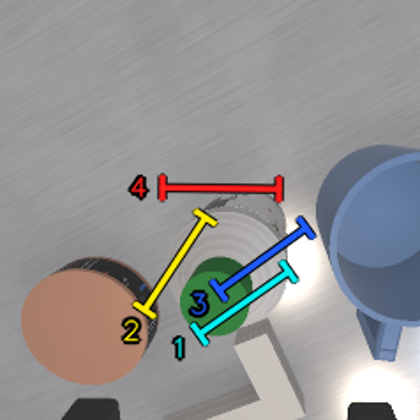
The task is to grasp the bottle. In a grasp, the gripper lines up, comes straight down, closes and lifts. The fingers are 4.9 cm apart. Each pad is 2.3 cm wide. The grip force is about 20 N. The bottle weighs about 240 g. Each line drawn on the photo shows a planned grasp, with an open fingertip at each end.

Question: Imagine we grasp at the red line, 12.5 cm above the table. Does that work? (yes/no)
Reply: no
